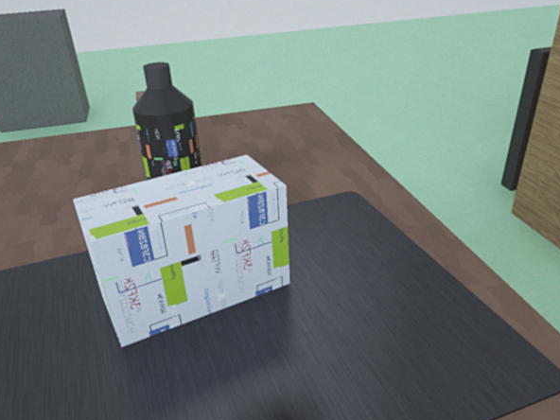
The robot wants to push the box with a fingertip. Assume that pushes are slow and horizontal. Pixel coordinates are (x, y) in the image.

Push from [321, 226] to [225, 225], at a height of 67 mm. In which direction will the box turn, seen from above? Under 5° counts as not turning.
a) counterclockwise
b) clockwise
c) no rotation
a
